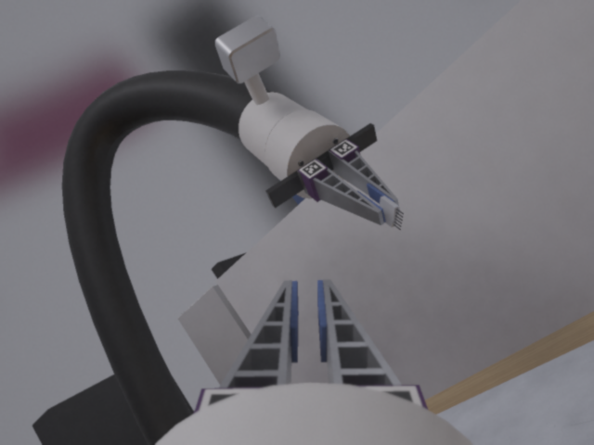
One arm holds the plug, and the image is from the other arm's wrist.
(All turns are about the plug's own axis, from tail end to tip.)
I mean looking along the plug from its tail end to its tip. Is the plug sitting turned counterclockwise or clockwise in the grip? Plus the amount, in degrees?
counterclockwise, 19 degrees
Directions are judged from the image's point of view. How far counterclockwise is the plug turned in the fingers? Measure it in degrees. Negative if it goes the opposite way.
-19
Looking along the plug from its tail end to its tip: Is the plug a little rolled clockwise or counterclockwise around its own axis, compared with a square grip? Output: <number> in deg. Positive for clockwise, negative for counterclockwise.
-19
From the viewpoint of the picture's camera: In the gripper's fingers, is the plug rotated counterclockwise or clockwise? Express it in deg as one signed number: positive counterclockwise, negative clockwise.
-19
